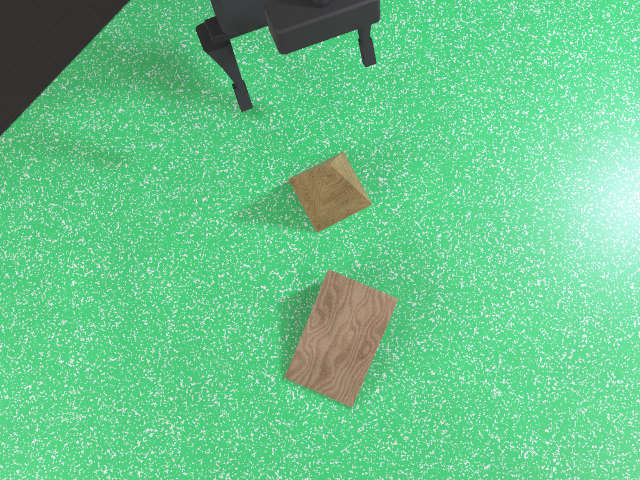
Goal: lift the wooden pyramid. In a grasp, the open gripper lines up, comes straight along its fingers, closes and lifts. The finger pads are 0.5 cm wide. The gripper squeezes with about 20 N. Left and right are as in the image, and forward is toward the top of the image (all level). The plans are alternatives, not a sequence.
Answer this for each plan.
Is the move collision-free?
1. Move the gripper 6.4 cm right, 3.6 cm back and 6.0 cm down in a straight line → No.
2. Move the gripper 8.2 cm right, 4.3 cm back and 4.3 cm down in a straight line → No.
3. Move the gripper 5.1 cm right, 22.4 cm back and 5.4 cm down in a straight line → Yes.
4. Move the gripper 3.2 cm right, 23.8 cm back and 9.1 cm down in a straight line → No.
